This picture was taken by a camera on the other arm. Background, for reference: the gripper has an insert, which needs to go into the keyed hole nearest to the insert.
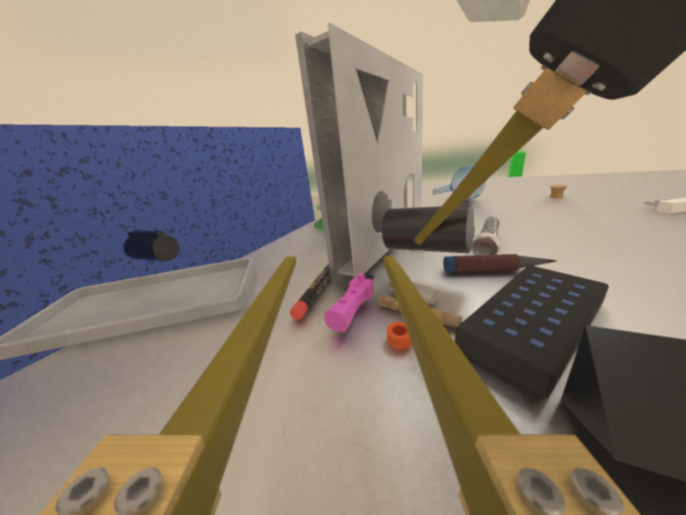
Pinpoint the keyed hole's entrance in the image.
(381, 212)
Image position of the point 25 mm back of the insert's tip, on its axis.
(418, 229)
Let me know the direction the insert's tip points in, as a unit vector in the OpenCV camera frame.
[-0.81, -0.06, 0.58]
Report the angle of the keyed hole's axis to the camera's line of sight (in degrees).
65.9
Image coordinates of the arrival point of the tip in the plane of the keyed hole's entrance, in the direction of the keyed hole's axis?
(371, 227)
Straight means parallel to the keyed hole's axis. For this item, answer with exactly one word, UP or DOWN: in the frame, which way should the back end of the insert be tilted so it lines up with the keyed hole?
DOWN
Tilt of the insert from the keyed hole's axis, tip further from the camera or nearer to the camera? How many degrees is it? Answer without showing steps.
2.4 deg further
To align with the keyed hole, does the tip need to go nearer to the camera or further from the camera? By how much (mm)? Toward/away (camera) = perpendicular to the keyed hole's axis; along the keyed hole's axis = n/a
Can't tell exactly from this view: probably between 11 mm further and 22 mm further. I'd look again from closer, or from another side.
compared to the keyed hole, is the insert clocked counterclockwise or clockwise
clockwise
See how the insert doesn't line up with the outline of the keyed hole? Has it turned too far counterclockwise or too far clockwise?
clockwise
